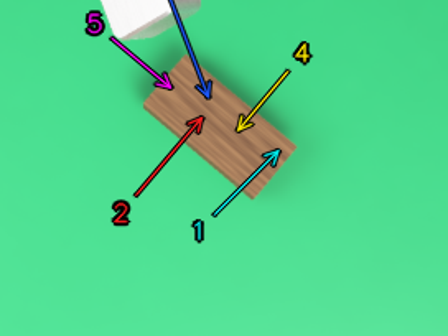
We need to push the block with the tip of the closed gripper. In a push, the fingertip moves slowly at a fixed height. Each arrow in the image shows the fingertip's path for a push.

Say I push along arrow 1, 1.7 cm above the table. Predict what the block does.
It slides, and turns counterclockwise by about 35° (seen from above).
